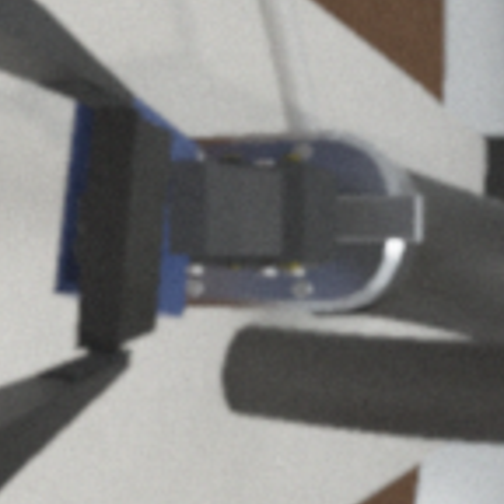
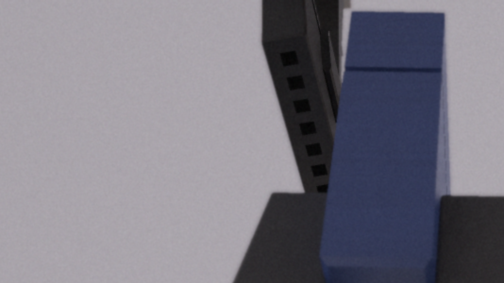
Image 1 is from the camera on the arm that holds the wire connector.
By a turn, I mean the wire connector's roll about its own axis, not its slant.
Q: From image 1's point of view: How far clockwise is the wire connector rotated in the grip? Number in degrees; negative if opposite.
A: 5
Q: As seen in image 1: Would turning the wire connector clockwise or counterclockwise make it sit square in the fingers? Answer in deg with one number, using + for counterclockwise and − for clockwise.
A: 5
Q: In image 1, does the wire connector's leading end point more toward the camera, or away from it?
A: Away
